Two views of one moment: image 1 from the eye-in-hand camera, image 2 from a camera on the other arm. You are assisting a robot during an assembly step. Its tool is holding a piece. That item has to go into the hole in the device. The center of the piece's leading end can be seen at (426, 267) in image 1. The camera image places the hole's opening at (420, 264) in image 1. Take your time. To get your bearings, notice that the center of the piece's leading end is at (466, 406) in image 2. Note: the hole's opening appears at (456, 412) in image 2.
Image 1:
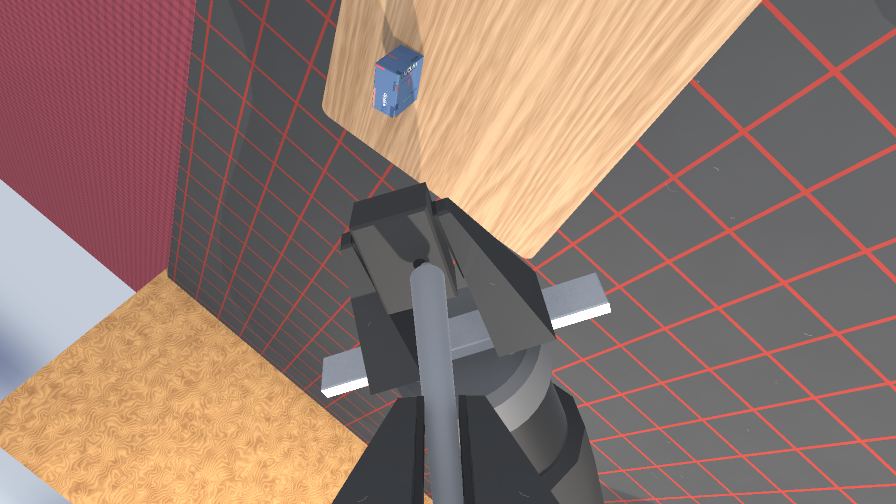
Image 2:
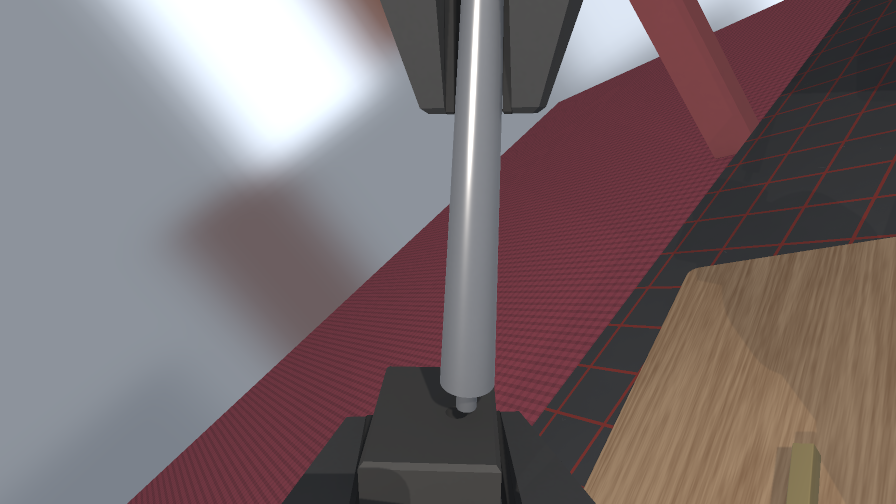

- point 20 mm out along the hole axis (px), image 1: (420, 308)
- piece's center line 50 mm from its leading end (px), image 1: (440, 412)
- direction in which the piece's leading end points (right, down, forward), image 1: [-0.09, -0.57, 0.82]
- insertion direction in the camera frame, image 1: [-0.05, -0.53, 0.85]
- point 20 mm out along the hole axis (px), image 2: (457, 307)
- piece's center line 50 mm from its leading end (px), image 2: (478, 112)
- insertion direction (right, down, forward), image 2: [0.00, 0.96, 0.29]
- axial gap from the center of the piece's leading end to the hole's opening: 1.5 mm
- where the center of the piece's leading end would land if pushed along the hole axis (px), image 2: (466, 413)
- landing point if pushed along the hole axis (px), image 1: (426, 264)
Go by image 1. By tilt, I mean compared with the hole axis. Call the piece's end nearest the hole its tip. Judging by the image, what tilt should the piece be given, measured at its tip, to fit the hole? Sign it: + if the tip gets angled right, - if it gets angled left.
2°
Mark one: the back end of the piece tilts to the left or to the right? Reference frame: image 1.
right
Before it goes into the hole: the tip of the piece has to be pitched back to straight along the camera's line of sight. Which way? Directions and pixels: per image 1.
Away from the lens
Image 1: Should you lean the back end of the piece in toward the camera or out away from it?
toward
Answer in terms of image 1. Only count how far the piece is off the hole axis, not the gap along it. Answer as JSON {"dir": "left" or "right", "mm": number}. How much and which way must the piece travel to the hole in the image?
{"dir": "left", "mm": 1.7}
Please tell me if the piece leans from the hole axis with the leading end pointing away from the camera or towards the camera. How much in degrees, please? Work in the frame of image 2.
away, 3°
